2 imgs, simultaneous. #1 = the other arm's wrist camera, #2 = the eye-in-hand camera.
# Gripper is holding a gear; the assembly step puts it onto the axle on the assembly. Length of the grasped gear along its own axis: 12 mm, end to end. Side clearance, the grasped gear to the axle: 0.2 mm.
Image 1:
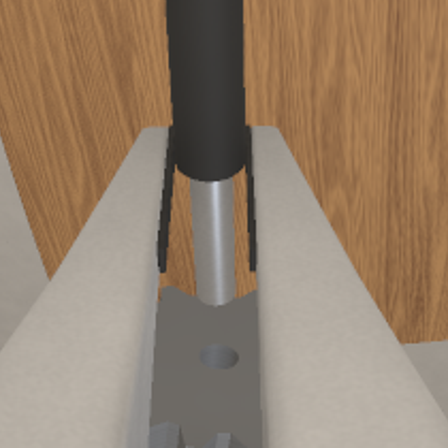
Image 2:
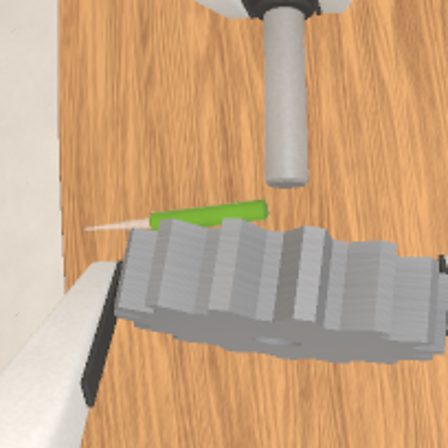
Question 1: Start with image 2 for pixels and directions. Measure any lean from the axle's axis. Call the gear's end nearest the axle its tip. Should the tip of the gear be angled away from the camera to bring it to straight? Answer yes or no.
no
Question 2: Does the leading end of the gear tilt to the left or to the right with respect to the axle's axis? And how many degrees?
8° right
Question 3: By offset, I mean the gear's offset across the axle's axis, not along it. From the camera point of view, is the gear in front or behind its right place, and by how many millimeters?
In front, 4 mm
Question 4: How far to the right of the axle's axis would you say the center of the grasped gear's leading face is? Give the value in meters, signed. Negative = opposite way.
0.000
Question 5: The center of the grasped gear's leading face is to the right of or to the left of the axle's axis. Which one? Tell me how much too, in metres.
0.000 m
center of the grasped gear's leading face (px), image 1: (218, 356)
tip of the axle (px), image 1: (216, 293)
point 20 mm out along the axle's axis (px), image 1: (218, 358)
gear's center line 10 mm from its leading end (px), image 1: (214, 391)
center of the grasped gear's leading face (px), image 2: (286, 267)
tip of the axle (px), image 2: (286, 185)
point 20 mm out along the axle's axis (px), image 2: (289, 305)
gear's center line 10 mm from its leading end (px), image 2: (278, 329)
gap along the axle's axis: 0.014 m
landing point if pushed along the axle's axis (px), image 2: (284, 180)
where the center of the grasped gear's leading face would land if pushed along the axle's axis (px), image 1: (216, 310)
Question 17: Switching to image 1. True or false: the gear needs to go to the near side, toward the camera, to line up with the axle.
False
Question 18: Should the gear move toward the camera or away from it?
away
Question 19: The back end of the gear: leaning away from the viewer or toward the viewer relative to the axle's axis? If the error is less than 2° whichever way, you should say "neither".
toward
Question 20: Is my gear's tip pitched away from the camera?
Yes.
